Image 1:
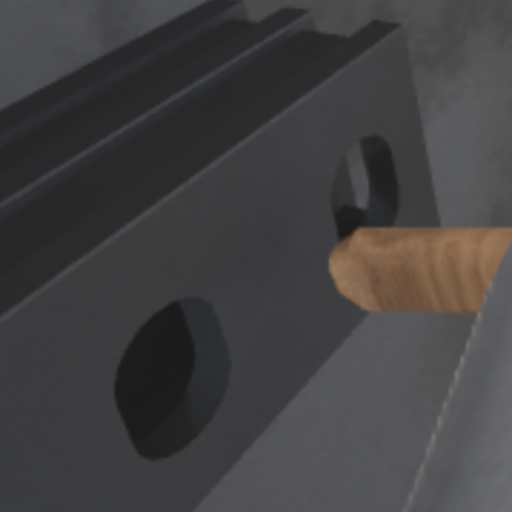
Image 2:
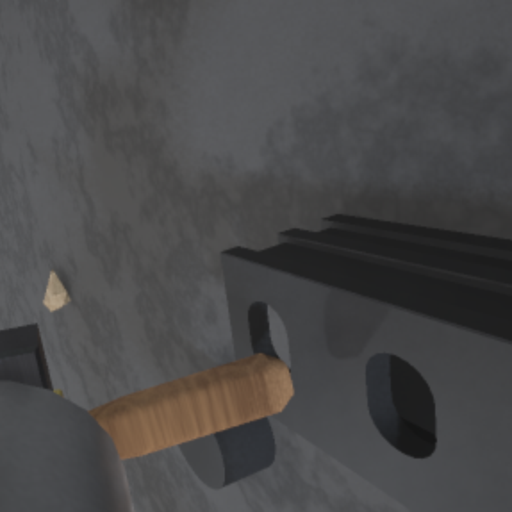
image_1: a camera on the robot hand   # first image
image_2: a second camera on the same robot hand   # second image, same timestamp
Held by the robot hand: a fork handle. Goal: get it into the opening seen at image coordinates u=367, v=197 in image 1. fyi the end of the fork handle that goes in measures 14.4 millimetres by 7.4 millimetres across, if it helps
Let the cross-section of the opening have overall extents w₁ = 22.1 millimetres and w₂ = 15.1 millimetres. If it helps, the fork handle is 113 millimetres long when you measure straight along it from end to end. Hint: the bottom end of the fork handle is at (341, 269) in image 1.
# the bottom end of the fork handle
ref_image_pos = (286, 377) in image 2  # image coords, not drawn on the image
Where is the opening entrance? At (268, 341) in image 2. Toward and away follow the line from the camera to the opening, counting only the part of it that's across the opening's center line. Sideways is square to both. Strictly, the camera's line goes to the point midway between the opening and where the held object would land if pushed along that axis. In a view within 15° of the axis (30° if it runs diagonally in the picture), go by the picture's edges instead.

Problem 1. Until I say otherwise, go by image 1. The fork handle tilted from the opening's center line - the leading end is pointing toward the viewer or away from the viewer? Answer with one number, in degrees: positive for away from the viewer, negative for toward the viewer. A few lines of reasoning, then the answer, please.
If it were straight, the fork handle would be seen about 55° from end-on
It's seen about 60° from end-on
Its back end leans 60 - 55 = 5° away from the viewer, so its leading end points toward the viewer
Final answer: -5
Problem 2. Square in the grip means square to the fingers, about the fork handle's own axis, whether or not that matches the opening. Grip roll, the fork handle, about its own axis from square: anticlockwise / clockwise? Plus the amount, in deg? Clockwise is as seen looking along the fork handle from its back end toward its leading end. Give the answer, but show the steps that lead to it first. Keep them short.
Across its leading end, its midline runs from (334, 281) to (348, 257)
Square in the fingers, that would run from (334, 279) to (349, 259)
So it's rolled about 11° anticlockwise
Final answer: anticlockwise, 11°
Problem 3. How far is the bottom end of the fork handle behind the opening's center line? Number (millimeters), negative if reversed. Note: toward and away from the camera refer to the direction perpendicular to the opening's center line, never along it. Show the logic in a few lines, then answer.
Image 1: leading end at (341, 269), opening at (367, 197)
Image 2: leading end at (286, 377), opening at (268, 341)
Let g be the gap along the axis, d the offset away from image 1's camera, and s the offset downward in image 1
s ≈ 11.2 mm
In image 1 it looks -0.1 mm out along the axis: 0.82 g + 0.58 d - 0.02 s = -0.1
In image 2 it looks 8.9 mm across the axis (down is positive): -0.98 d - 0.18 s = 8.9
Solving: g = 8.0 mm, d = -11.1 mm
Final answer: -11.1
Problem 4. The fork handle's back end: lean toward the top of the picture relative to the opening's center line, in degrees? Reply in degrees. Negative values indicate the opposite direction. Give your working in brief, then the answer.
Leading end at (341, 269)
20 mm back along its center line: (469, 269)
If it were straight, that would be at (457, 297)
The difference has a component of 29.2 px toward the top of the picture
At about 7.45 px/mm, that's 29.2 / 7.45 = 3.9 mm
Its back end leans asin(3.9 / 20) = 11° that way, so its leading end points toward the bottom of the picture
Final answer: 11
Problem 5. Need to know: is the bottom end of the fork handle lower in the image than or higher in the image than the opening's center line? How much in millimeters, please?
lower, 11.2 mm
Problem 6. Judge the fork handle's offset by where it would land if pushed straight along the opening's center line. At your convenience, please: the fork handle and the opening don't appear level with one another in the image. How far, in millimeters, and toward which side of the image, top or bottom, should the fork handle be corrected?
Toward the top, 11.2 mm
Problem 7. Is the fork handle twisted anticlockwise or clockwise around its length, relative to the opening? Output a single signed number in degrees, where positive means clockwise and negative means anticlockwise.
-7
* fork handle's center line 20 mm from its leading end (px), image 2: (204, 402)
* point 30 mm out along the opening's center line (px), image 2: (168, 379)
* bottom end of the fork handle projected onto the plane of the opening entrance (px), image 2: (314, 365)
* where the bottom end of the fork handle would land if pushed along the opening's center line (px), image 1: (298, 258)
